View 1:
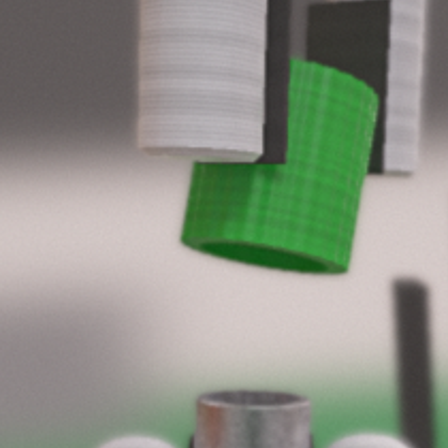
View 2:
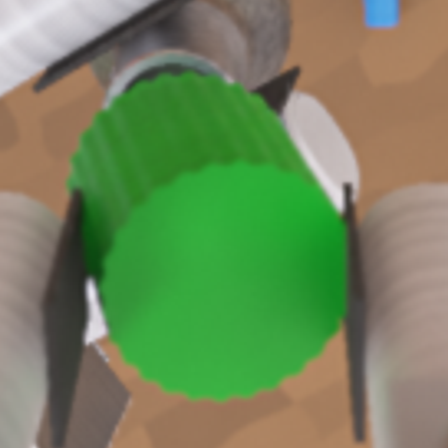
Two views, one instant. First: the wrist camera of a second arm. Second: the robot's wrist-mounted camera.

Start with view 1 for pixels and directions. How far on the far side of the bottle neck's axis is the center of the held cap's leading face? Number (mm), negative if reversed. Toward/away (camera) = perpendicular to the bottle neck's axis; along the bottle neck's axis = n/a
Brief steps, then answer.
View 1: leading end at [264, 257], bottle neck at [253, 397]
View 2: leading end at [181, 182], bottle neck at [173, 118]
Let g be the gap along the axis, d the offset away from view 1's camera, and s the offset to the right in view 1
s ≈ 0.6 mm
In view 1 it looks 12.7 mm out along the axis: 0.99 g + 0.16 d = 12.7
In view 2 it looks 1.2 mm across the axis (right is positive): 0.72 d + 0.7 s = 1.2
Solving: g = 12.7 mm, d = 1.1 mm
=> +1.1
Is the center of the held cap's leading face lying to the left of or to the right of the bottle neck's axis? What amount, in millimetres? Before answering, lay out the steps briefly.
Leading end at [264, 257], bottle neck at [253, 397]
Gap along the axis ≈ 12.7 mm
Pushed straight on, it lands at [260, 395]
Its miss has a component of 6.3 px right
Scale that way ≈ 10.88 px/mm
Offset = 6.3 / 10.88 = 0.6 mm
=> right, 0.6 mm
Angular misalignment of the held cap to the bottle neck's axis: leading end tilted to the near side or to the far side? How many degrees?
near side, 10°
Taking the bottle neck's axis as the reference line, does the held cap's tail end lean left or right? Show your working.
Leading end at [264, 257]
10 mm back along its center line: [282, 150]
If it were straight, that would be at [267, 145]
The difference has a component of 15.5 px right
At about 11.07 px/mm, that's 15.5 / 11.07 = 1.4 mm
Its tail end leans asin(1.4 / 10) = 8° that way, so its leading end points left
=> right
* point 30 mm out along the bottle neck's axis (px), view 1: [263, 59]
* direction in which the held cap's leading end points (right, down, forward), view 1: [-0.17, 0.98, -0.04]
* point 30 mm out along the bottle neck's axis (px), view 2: [147, 298]
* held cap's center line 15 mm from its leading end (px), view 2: [227, 278]
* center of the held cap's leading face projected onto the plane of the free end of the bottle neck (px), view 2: [189, 116]
